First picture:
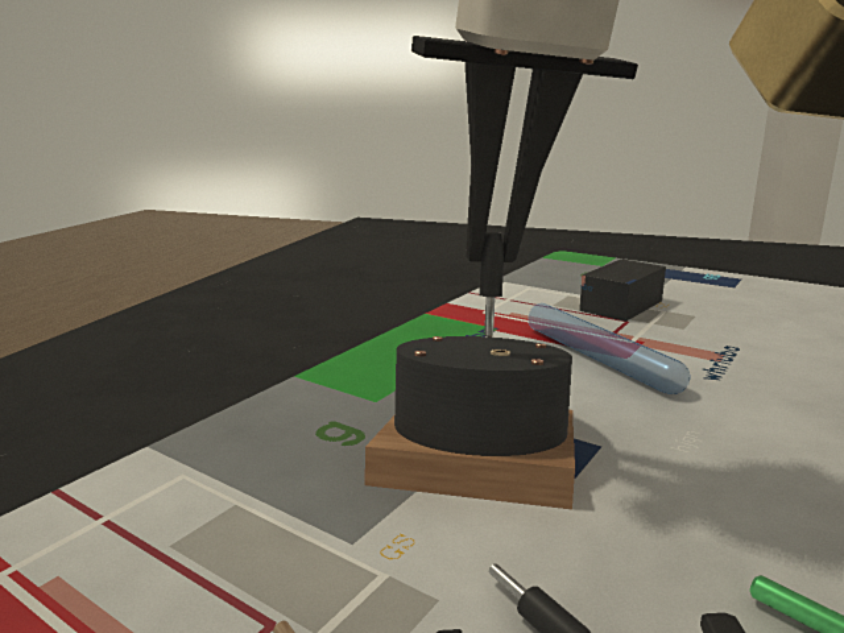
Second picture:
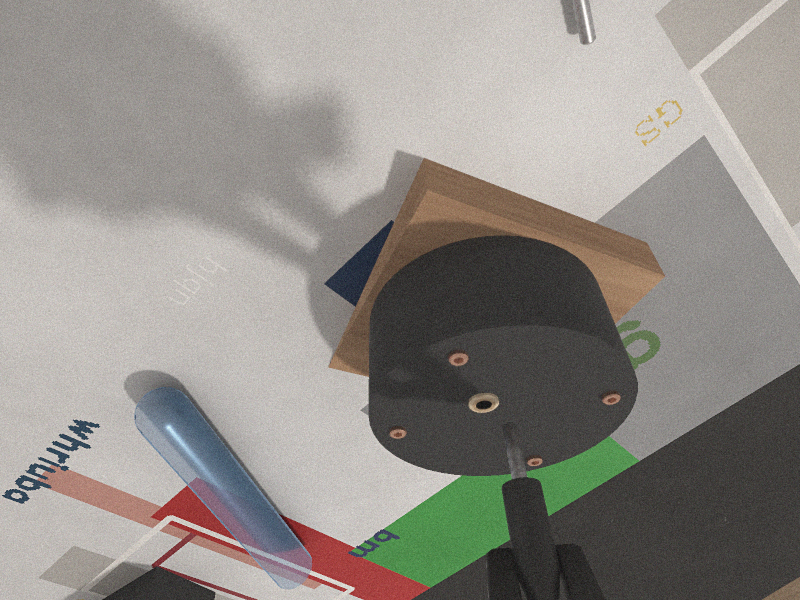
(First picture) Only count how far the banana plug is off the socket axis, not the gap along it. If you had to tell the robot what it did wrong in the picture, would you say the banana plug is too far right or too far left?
I'd say it's too far left.

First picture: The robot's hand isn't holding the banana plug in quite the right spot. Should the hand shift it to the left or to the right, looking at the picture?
It should shift it to the right.

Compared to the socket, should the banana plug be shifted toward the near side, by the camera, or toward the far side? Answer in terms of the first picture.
Toward the far side, 2.5 mm.

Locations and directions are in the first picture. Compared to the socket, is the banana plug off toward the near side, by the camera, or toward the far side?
Toward the near side, 2.5 mm.
